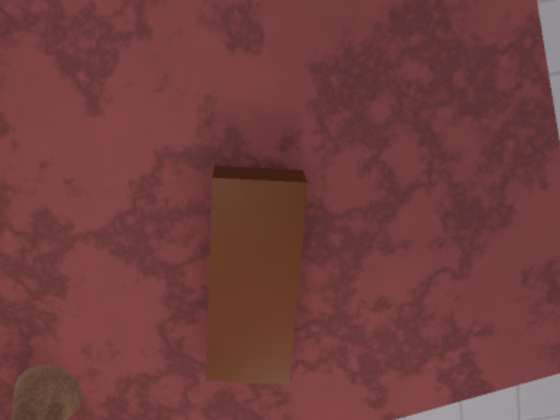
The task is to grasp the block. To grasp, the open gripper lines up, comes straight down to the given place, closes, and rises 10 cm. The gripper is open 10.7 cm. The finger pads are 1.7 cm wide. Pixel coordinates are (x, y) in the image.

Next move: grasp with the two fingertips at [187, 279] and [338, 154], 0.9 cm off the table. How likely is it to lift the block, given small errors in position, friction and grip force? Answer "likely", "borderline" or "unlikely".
borderline
